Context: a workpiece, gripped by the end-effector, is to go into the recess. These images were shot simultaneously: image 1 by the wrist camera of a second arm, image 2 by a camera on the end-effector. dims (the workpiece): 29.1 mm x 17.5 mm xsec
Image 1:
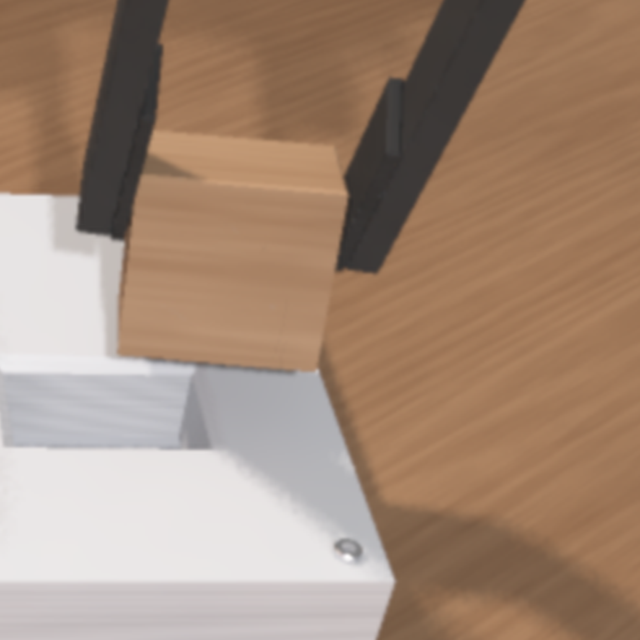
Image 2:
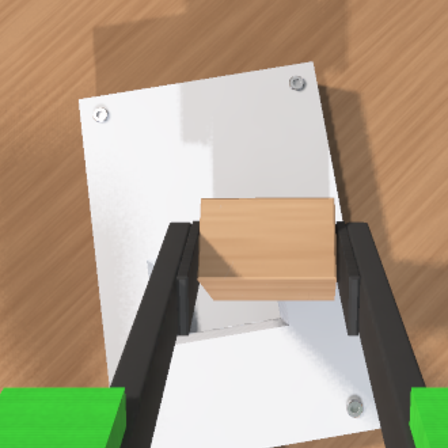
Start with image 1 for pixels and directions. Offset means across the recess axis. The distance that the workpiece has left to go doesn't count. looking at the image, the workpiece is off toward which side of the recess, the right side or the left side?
the right side
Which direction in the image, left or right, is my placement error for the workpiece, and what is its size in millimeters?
Right, 13.9 mm
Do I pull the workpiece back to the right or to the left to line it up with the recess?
left
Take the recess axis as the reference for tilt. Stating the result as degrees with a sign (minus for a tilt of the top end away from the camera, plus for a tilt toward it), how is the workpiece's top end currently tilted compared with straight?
-9°
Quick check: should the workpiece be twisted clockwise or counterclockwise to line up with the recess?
counterclockwise
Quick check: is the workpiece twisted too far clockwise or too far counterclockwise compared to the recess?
clockwise
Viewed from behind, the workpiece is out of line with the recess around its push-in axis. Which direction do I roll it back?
Counterclockwise
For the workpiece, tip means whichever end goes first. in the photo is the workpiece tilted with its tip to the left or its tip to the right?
right
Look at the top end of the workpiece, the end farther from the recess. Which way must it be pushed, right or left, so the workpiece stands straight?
Right
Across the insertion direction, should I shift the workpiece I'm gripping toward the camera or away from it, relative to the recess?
I should shift it toward the camera.
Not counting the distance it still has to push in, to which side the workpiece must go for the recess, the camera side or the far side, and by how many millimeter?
To the camera side, 8.0 mm.
